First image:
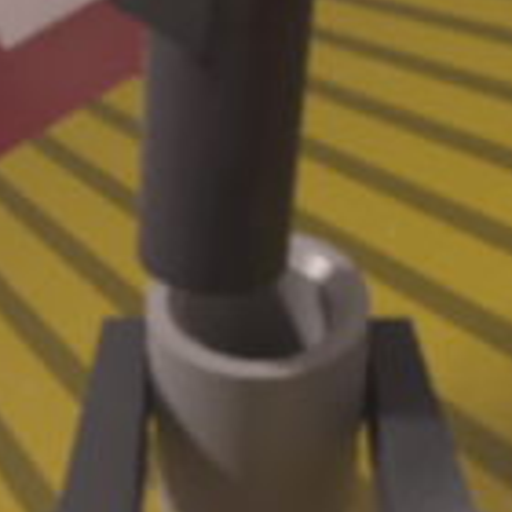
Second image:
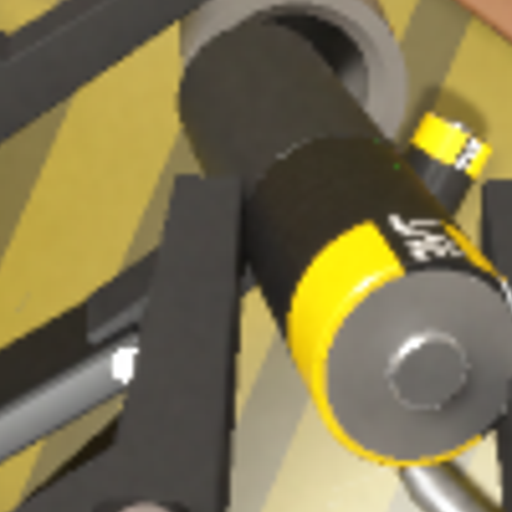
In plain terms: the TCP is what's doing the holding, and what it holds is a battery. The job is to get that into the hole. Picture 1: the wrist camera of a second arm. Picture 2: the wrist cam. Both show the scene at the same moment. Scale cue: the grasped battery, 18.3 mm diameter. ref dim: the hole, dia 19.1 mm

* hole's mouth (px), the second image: (295, 91)
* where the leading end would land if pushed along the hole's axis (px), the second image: (249, 70)
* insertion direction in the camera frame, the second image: [-0.09, -0.24, 0.97]

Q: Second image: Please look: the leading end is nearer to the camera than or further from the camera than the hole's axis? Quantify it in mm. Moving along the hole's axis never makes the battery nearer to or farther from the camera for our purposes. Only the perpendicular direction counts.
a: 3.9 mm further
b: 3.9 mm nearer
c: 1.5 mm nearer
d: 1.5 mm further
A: b
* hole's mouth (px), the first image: (258, 297)

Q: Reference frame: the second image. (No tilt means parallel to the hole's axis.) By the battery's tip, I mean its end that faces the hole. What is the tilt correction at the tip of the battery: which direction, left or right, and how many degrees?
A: Right, 9°

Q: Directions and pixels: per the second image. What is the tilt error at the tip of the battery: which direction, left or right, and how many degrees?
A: Left, 9°
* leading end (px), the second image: (253, 96)

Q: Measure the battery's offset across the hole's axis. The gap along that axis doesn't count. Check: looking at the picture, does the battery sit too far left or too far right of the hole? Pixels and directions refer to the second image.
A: Too far left

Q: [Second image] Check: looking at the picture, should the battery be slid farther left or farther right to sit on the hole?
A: Farther right
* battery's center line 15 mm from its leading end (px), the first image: (220, 143)
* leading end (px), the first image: (212, 257)

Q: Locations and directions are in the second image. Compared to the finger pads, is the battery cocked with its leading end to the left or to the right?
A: left
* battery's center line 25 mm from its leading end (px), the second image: (304, 176)
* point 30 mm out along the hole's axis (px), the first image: (259, 90)
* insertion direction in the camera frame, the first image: [0.01, 0.85, 0.52]
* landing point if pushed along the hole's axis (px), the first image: (213, 313)

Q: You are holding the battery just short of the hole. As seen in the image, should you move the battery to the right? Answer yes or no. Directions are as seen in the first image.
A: Yes
